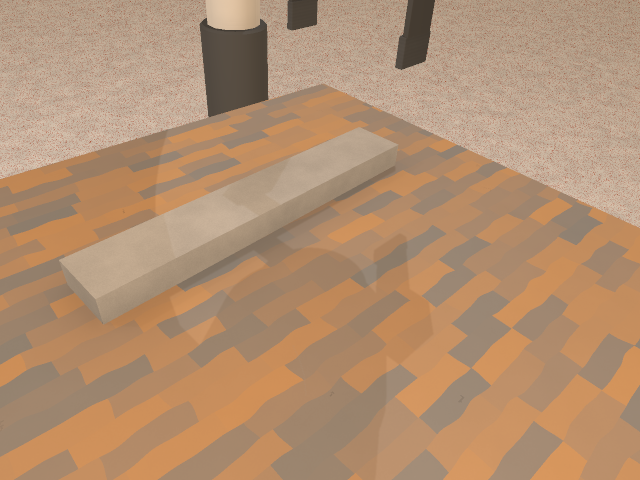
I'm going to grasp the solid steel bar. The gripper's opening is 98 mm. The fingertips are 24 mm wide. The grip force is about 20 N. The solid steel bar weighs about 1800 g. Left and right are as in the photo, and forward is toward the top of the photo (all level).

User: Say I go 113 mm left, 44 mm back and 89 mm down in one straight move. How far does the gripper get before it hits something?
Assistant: About 141 mm
